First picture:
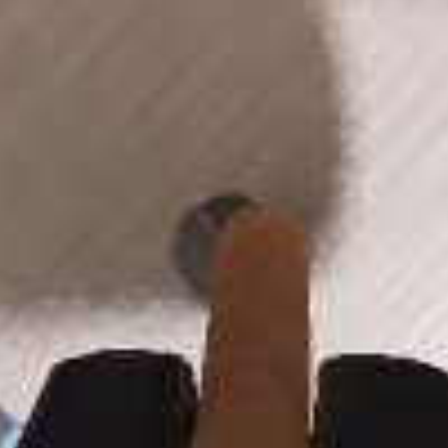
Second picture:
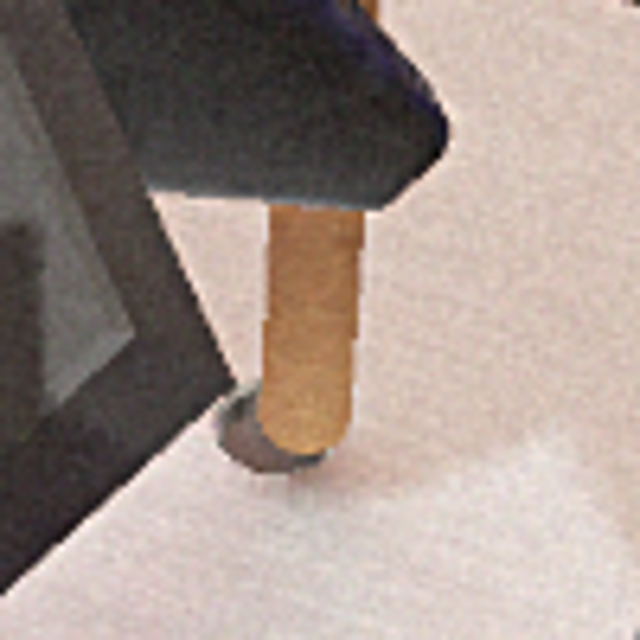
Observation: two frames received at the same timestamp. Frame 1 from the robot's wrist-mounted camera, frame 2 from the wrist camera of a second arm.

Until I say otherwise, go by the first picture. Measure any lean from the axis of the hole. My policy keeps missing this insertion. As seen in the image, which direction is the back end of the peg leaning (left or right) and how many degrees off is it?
Right, 3 degrees
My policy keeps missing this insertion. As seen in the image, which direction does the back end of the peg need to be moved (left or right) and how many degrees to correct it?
Left, 3 degrees
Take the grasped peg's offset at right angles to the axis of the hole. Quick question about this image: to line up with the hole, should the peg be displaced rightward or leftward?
It should be displaced leftward.
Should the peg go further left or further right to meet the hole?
left
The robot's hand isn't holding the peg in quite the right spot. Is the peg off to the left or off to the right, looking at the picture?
It's off to the right.
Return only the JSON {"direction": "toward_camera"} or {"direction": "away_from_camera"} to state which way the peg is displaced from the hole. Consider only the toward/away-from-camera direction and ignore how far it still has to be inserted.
{"direction": "toward_camera"}
